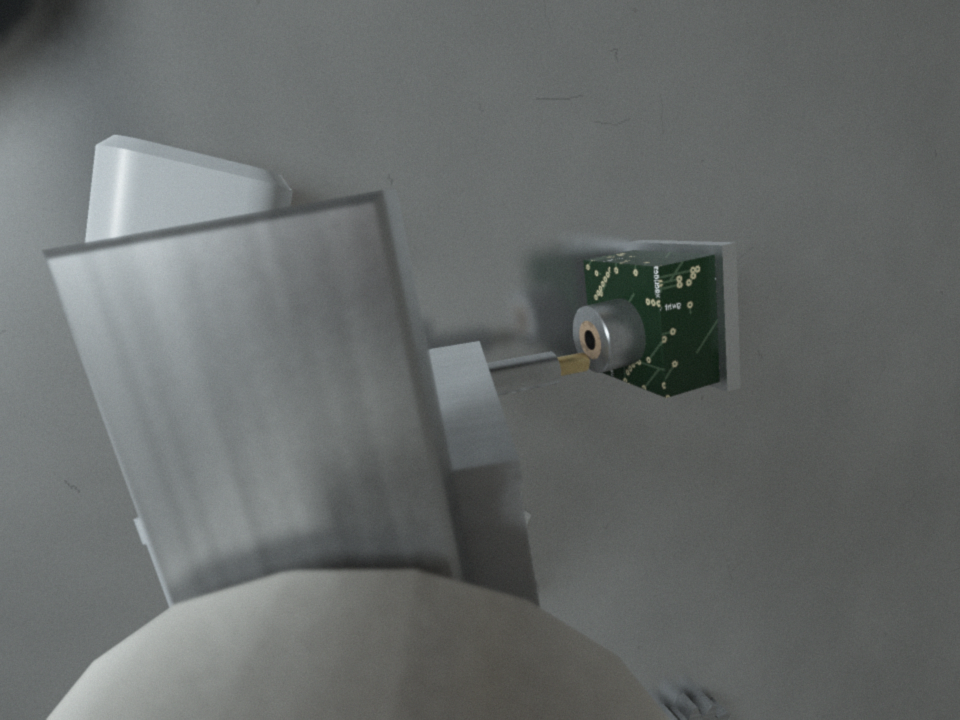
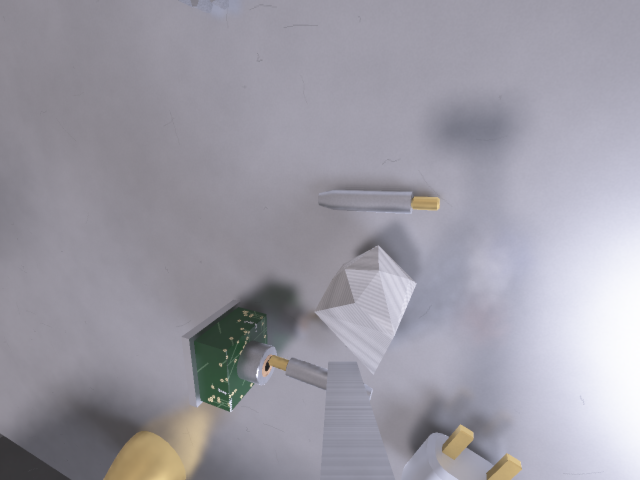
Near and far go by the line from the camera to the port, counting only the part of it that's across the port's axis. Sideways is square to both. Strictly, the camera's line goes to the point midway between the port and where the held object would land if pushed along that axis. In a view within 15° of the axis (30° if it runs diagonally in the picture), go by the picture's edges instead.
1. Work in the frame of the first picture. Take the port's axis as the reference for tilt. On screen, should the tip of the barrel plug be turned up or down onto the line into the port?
up
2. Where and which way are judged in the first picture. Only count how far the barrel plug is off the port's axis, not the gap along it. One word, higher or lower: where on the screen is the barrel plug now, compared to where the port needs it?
lower
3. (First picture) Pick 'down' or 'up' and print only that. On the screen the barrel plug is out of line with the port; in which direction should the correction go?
up
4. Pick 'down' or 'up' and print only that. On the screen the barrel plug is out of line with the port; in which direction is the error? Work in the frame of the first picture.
down
